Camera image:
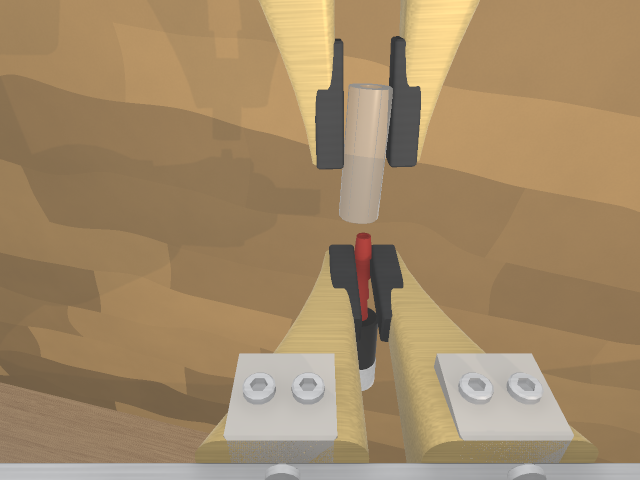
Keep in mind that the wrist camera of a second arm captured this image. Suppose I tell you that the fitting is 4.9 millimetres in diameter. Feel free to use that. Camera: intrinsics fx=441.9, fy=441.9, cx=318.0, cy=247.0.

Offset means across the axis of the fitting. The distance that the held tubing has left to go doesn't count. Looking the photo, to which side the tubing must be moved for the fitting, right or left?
Right
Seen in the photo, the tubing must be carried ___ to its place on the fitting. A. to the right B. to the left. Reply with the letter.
A
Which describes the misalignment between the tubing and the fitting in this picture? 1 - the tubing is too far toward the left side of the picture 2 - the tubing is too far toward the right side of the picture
1
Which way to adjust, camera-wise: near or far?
Near.
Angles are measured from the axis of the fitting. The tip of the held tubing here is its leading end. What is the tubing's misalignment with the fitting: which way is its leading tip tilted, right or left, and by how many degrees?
Left, 3 degrees
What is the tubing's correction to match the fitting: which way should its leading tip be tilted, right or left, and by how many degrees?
Right, 3 degrees
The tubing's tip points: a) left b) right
a
